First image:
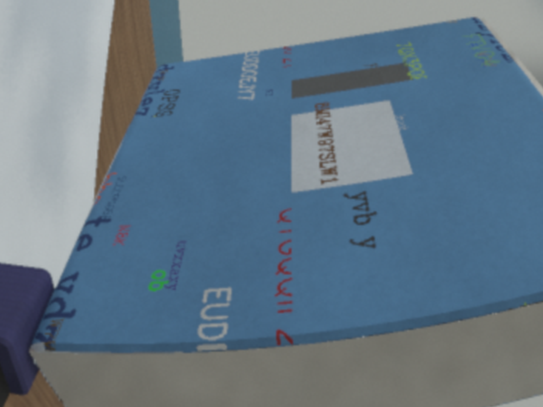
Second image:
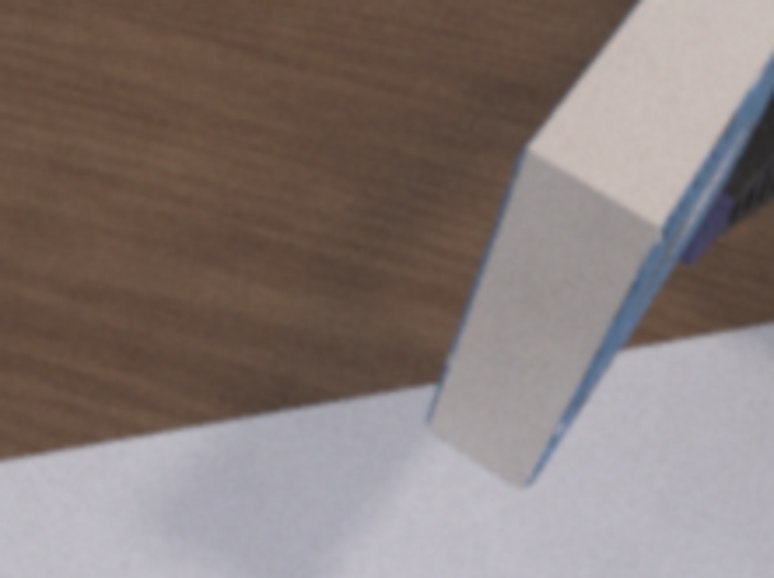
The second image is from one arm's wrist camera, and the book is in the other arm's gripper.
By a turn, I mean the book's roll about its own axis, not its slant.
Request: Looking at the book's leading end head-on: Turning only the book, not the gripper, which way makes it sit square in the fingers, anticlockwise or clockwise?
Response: anticlockwise
